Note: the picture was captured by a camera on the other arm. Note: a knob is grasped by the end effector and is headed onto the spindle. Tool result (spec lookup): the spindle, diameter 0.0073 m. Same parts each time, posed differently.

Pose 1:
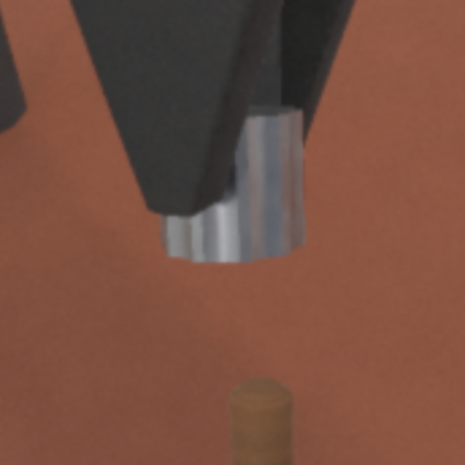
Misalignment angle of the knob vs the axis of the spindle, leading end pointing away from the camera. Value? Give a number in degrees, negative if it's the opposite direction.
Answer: -3

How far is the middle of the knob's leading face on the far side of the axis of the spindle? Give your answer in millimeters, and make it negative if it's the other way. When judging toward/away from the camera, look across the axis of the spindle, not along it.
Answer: 1.0

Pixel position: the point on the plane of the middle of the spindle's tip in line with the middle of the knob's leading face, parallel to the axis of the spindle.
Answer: [238, 382]

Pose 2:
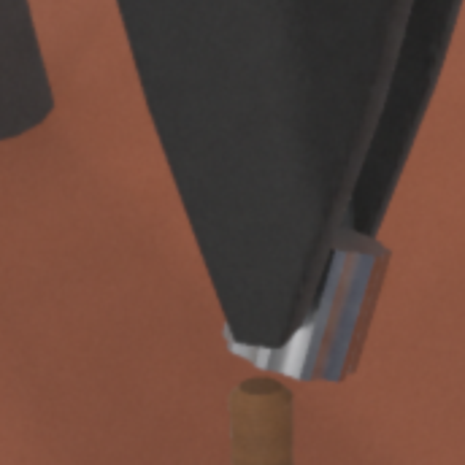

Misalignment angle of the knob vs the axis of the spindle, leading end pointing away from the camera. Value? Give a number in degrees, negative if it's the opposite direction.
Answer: -4

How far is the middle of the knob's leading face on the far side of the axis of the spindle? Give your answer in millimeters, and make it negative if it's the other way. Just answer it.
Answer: 0.9

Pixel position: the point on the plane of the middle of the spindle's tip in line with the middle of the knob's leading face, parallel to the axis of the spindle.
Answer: [289, 381]

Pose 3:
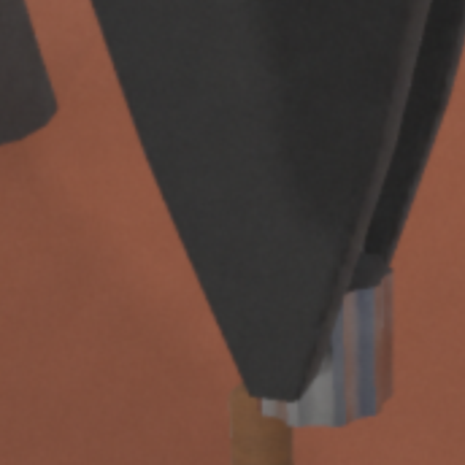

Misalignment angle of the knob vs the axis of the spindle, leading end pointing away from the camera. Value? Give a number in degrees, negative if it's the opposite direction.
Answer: 1

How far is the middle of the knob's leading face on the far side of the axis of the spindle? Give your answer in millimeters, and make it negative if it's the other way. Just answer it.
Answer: -3.1

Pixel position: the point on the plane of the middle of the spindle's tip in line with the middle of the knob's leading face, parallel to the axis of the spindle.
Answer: [322, 397]

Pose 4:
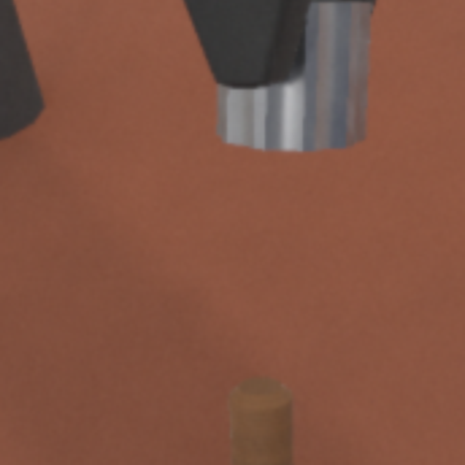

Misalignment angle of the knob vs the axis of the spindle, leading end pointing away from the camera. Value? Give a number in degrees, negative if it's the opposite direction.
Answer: 1

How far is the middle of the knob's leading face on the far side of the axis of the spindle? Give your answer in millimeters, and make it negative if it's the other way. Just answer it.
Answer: 0.8

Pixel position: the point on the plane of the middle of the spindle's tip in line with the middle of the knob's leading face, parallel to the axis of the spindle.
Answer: [293, 382]

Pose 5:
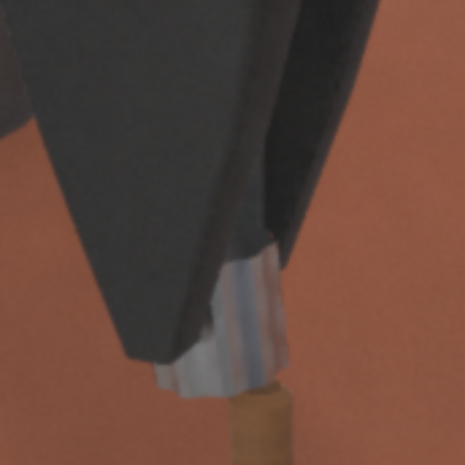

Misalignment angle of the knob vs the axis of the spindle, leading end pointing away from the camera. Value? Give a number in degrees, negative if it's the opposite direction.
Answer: 1

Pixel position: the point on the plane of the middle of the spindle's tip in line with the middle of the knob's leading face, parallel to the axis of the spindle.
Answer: [221, 386]

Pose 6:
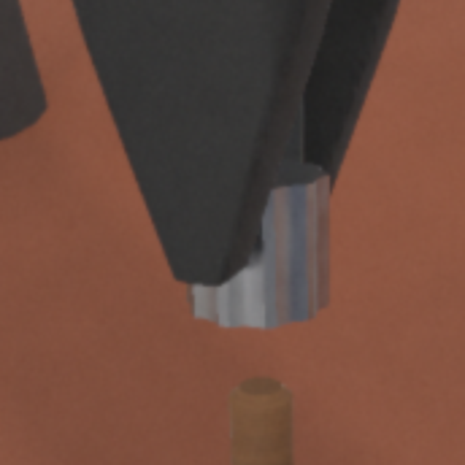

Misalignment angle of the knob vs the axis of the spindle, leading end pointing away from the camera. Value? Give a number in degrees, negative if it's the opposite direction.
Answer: 0

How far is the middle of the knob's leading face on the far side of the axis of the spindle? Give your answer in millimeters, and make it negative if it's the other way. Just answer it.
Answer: 0.0

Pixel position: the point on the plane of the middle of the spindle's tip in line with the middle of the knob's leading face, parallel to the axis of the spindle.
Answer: [260, 386]
